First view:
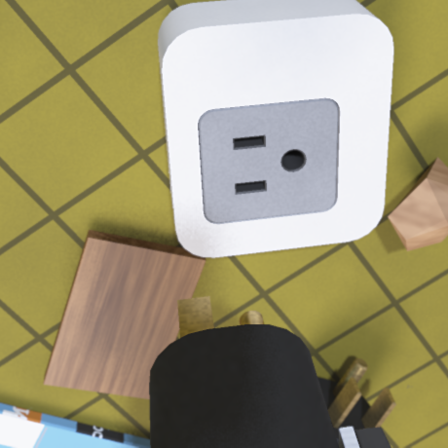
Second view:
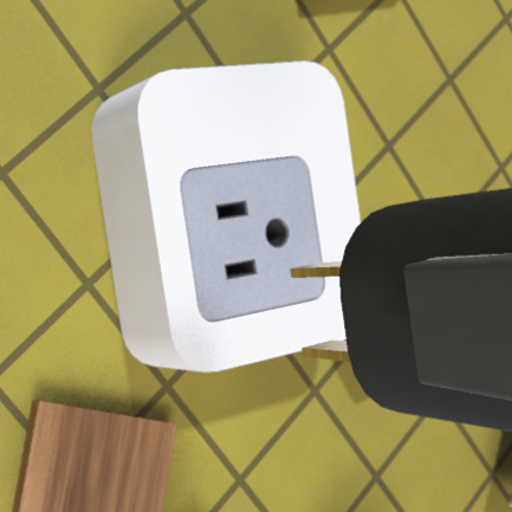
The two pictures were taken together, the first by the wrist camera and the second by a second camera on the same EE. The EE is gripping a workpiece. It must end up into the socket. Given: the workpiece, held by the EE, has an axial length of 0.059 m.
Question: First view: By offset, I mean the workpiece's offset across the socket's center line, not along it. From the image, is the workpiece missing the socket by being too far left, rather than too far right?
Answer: Yes
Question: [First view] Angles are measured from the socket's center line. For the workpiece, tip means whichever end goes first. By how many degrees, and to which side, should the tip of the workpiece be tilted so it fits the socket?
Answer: 2° to the left
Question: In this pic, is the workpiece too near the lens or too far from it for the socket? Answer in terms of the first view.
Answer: Too far
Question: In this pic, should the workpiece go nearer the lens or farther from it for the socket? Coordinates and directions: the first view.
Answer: Nearer
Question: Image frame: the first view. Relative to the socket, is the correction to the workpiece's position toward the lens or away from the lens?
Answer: Toward the lens
